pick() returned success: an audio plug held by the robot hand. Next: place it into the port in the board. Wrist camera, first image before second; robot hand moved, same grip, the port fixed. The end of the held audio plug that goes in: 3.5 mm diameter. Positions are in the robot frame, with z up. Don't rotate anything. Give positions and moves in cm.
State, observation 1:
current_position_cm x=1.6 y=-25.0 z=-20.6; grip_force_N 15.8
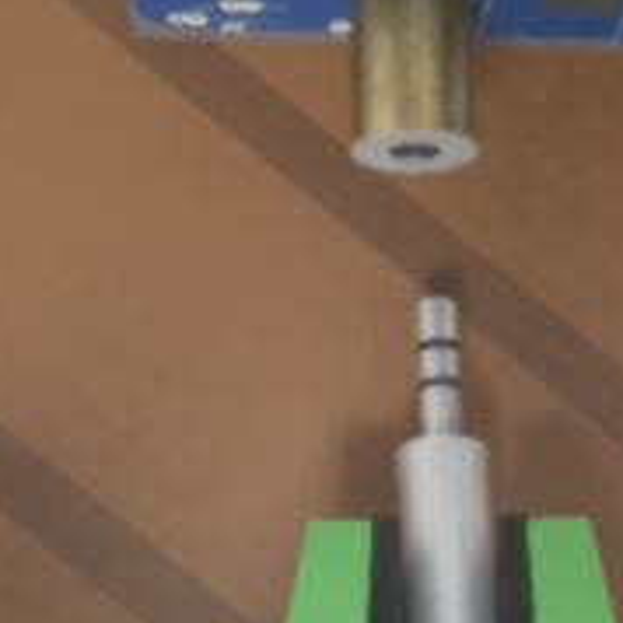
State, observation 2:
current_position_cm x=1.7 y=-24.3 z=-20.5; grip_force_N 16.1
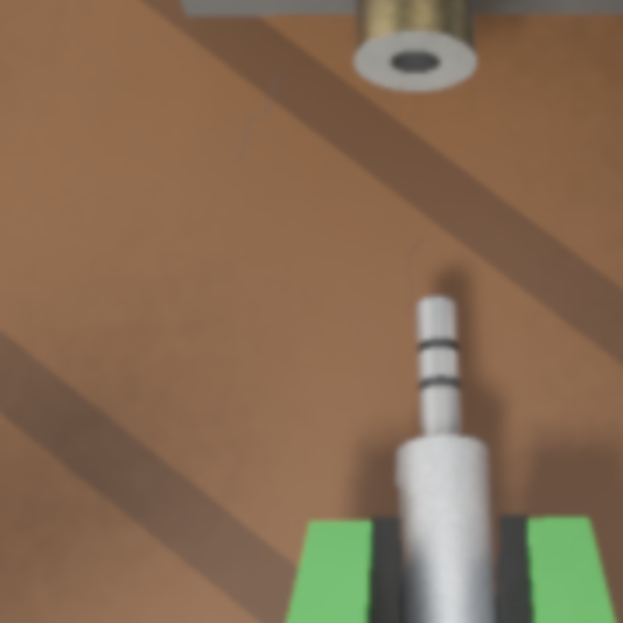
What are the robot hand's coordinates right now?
x=1.7 y=-24.3 z=-20.5
